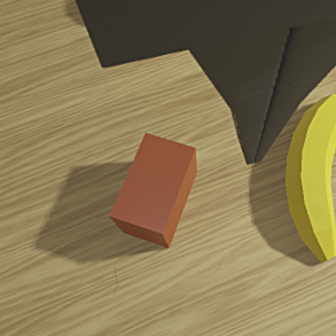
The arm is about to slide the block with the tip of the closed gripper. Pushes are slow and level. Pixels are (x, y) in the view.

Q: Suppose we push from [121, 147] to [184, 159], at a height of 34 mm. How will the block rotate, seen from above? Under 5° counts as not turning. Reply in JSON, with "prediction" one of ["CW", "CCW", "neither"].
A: {"prediction": "CW"}
